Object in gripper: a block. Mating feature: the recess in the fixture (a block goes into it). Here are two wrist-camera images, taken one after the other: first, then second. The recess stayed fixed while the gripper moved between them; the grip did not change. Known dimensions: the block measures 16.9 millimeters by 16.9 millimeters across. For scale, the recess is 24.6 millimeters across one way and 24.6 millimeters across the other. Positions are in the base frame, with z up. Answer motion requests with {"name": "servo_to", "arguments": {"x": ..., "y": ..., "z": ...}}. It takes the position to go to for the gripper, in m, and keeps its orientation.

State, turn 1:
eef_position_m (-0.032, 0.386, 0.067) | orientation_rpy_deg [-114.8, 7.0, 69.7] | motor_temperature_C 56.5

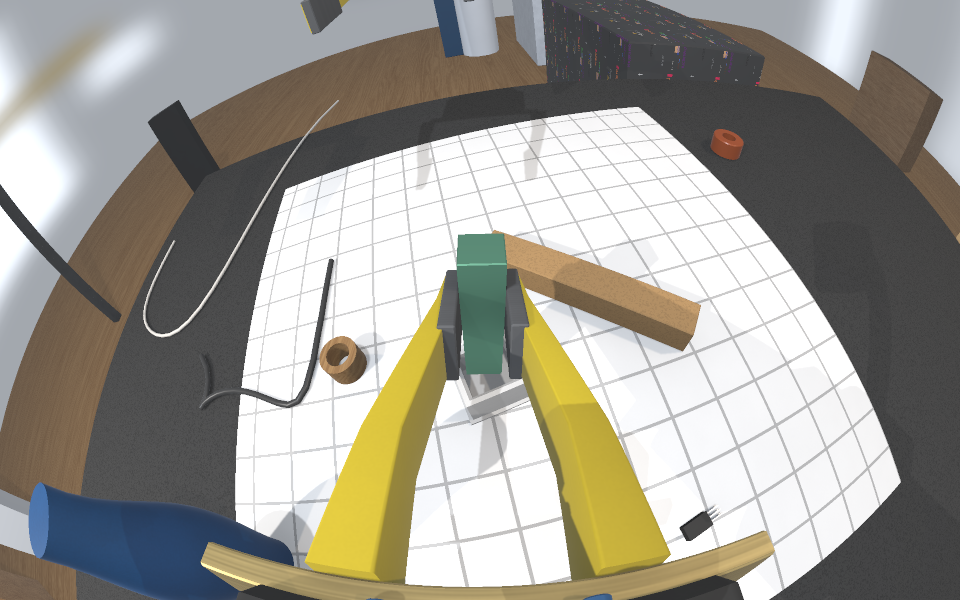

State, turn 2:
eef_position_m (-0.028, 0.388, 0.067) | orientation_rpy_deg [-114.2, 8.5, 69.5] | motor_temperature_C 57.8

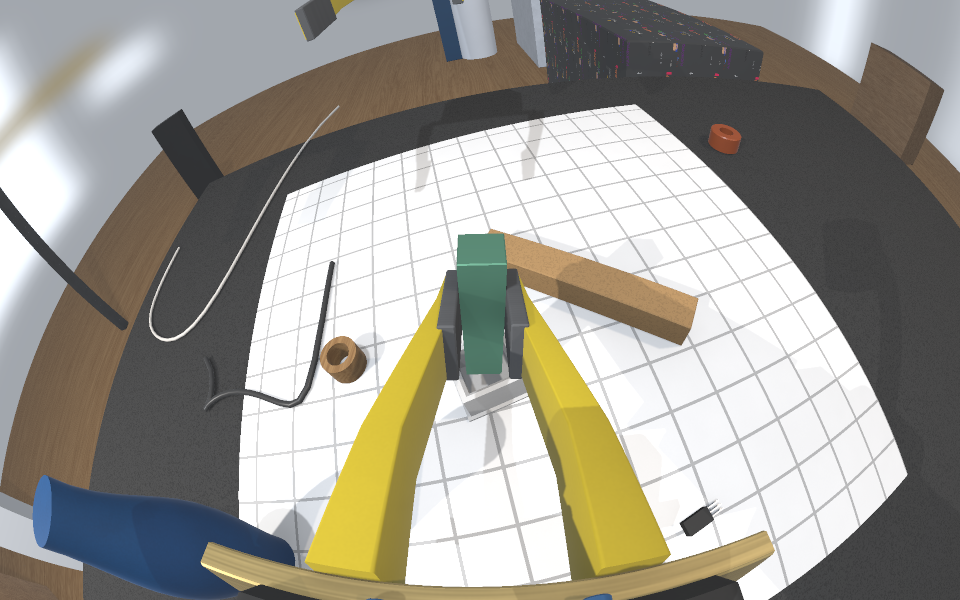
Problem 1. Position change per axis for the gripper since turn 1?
(0.004, 0.002, 0.000)
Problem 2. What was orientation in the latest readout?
[-114.2, 8.5, 69.5]
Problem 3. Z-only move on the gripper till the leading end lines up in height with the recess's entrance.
{"name": "servo_to", "arguments": {"x": -0.028, "y": 0.388, "z": 0.065}}
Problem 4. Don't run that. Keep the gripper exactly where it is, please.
{"name": "servo_to", "arguments": {"x": -0.028, "y": 0.388, "z": 0.067}}
